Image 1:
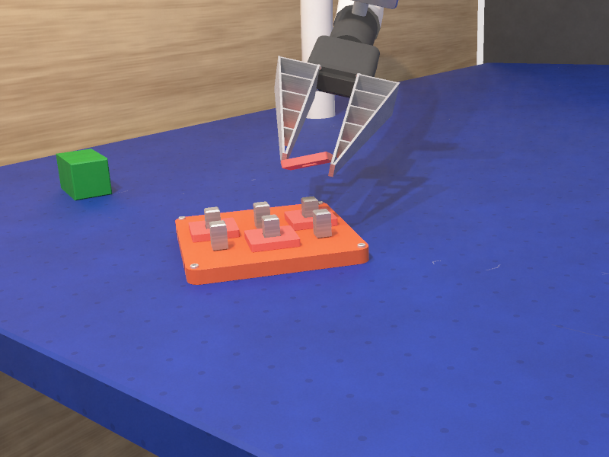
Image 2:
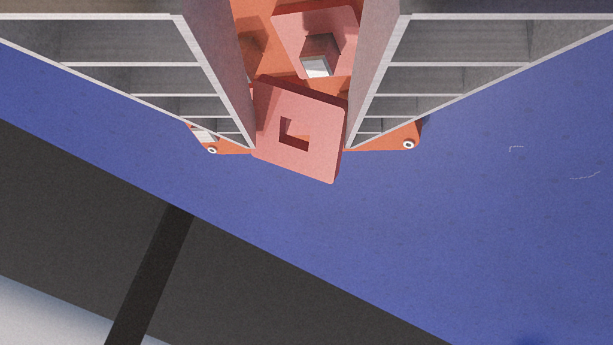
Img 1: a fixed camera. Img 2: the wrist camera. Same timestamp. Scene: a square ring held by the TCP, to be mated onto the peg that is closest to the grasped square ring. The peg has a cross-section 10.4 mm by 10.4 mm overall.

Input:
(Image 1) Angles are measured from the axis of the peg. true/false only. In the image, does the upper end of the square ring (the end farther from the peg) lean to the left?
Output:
true

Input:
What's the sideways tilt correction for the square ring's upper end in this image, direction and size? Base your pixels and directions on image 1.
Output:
Right, 7.4°

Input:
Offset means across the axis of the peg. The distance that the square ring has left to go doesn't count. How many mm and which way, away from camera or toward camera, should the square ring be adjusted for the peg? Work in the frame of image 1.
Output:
3 mm away from the camera.

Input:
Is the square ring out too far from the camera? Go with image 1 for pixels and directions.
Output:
No

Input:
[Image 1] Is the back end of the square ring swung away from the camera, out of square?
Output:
Yes

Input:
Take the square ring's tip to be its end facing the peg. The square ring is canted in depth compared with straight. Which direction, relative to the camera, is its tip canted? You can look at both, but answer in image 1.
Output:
Toward the camera

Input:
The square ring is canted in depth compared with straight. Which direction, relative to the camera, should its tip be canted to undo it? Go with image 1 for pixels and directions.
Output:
Away from the camera
